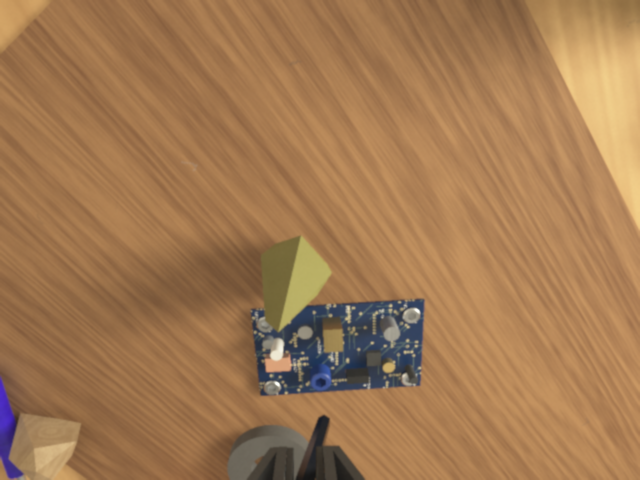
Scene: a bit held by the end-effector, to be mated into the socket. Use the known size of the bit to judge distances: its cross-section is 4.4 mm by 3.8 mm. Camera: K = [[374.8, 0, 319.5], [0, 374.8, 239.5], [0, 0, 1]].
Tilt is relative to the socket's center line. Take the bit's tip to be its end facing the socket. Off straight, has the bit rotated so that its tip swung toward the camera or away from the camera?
Away from the camera
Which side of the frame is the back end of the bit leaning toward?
Left
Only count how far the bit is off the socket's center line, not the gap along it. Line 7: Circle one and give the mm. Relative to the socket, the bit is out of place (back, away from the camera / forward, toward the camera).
Forward, toward the camera, 8 mm
